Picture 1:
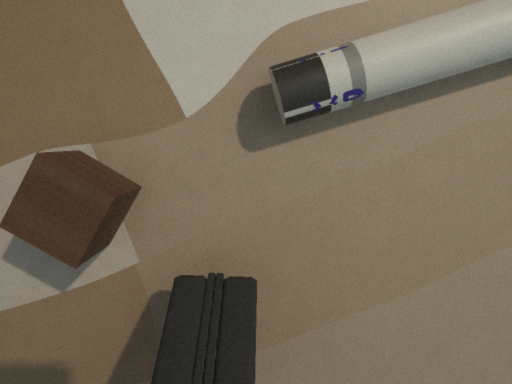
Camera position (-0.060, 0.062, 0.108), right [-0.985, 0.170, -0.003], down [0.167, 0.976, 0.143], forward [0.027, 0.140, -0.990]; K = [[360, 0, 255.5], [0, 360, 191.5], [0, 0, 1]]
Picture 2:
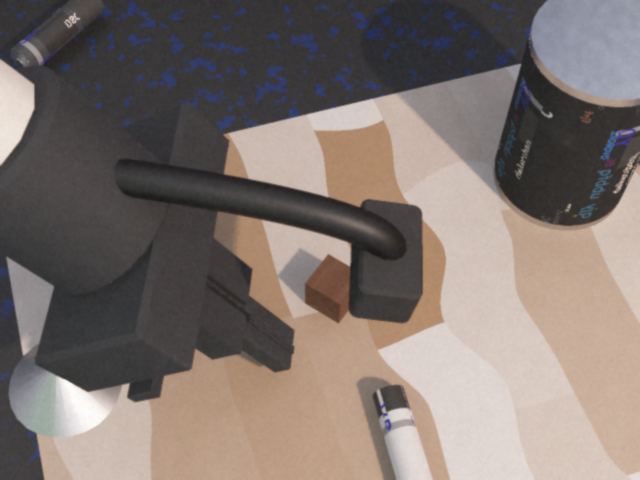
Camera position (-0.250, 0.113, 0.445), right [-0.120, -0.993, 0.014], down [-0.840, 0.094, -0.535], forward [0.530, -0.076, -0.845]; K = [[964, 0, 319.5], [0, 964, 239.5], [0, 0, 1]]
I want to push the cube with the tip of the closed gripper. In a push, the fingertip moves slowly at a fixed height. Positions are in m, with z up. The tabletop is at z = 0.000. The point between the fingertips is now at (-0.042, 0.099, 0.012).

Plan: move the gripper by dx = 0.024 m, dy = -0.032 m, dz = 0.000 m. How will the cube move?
It slides, and turns counterclockwise by about 30° (seen from above).

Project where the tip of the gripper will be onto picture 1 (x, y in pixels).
(106, 187)
